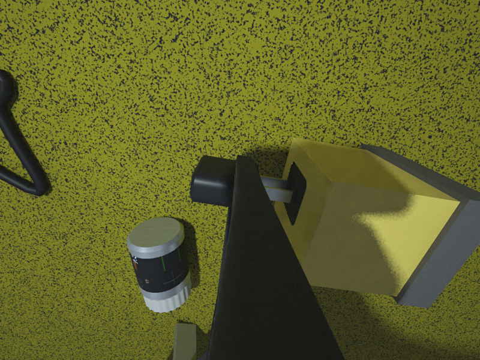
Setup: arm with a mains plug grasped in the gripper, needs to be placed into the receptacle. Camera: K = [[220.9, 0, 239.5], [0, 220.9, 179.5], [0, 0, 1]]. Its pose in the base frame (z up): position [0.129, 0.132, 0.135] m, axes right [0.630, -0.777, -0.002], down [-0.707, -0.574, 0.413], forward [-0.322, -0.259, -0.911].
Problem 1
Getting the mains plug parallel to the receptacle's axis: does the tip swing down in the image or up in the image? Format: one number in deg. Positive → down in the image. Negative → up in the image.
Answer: 0
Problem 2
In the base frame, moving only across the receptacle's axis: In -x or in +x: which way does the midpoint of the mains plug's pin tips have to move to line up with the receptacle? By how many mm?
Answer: 0.0 mm
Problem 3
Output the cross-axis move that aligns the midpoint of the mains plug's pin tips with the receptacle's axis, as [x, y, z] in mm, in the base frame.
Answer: [0.0, 0.0, 0.2]
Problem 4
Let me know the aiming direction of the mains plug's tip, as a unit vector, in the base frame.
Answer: [0.49, -0.87, 0.00]
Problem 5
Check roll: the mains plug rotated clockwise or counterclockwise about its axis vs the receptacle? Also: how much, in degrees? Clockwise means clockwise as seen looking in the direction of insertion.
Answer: 0 degrees
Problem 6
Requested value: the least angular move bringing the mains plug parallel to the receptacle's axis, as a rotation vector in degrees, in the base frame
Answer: [0, 0, 0]
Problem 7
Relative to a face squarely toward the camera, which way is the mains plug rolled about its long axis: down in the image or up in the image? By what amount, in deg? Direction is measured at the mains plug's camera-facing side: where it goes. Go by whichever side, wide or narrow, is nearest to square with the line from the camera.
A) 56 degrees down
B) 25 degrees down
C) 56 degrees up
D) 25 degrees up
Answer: B
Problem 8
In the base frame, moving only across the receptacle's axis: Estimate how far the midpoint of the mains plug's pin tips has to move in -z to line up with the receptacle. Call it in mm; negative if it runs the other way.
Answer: -0.2
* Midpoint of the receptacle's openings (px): (292, 191)
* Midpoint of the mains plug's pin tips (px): (289, 191)
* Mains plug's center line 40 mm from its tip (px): (211, 178)
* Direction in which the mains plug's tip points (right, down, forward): [0.99, 0.16, 0.07]
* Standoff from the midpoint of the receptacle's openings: 1.8 mm
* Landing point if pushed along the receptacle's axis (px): (292, 191)
